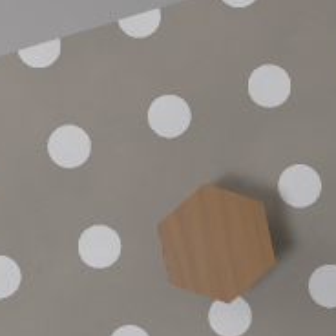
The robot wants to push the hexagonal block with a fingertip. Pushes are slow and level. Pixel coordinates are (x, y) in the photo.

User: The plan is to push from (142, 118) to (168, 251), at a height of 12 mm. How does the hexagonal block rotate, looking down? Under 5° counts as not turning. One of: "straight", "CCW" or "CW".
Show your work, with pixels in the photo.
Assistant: In the photo, it goes mostly down.
The center of mass is at (212, 243).
The push's line passes left of the center of mass.
Pushing down, left of the center of mass, turns it counterclockwise.
Answer: CCW
